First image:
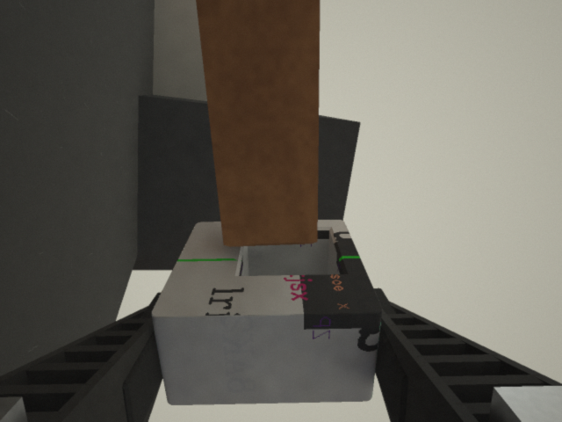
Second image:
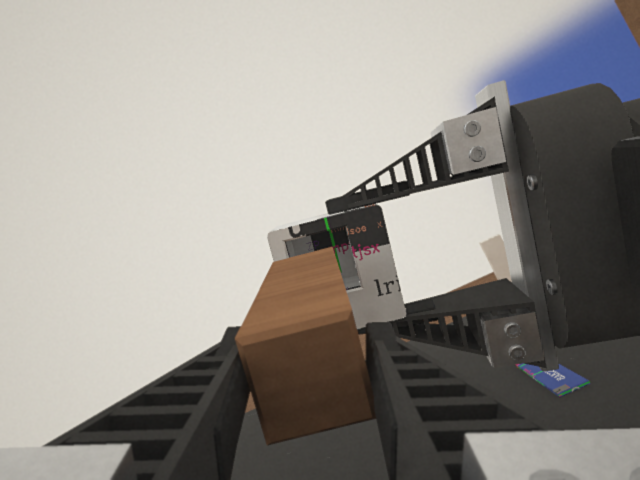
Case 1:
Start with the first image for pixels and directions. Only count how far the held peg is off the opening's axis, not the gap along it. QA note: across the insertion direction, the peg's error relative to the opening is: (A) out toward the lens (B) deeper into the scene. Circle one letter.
B
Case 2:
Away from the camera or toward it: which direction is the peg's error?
Away from the camera.
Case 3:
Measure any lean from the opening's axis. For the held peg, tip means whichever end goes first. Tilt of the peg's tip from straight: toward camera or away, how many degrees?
Away, 2.2°
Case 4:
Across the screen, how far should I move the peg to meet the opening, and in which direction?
4.4 mm to the right
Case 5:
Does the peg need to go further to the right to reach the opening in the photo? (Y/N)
Y
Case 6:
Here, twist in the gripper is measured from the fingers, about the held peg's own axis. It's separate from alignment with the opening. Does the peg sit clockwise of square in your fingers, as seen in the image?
No
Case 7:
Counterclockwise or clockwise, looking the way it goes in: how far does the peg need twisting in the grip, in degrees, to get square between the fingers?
clockwise, 12.7 degrees
